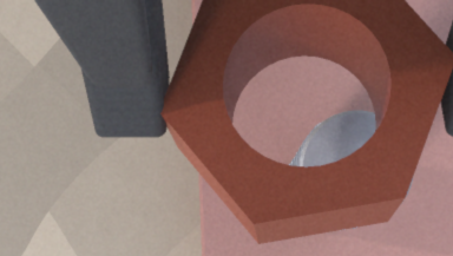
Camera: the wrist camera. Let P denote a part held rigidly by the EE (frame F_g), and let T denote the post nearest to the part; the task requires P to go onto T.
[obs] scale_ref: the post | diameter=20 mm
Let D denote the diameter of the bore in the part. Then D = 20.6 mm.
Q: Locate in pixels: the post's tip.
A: [357, 167]
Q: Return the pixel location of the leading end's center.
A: [303, 125]
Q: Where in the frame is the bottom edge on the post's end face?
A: [356, 222]
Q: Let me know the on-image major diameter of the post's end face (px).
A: 110
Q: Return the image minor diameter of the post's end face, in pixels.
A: 108
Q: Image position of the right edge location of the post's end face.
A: [411, 167]
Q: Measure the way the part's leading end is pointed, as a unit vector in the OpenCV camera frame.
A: [0.07, 0.10, 0.99]
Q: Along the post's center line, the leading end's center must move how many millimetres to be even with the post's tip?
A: Can't tell exactly from nearly end-on: about 10 to 25 mm. A side view would help.
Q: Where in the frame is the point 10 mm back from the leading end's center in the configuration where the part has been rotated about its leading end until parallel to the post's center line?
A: [309, 113]
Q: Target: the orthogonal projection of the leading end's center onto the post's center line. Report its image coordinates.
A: [375, 156]
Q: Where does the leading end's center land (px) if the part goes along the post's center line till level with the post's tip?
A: [295, 140]
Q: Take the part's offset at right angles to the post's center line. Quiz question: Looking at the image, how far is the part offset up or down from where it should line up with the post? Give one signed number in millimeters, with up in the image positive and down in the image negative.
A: +4 mm
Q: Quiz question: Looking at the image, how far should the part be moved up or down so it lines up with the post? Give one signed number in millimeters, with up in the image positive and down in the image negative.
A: -4 mm
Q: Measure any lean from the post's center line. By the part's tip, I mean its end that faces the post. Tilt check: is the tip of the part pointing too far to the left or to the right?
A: right
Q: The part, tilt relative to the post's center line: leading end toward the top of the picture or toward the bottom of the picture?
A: Down
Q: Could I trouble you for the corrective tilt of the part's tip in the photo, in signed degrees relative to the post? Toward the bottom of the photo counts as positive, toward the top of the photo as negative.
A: -8°
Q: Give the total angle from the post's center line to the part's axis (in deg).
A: 9
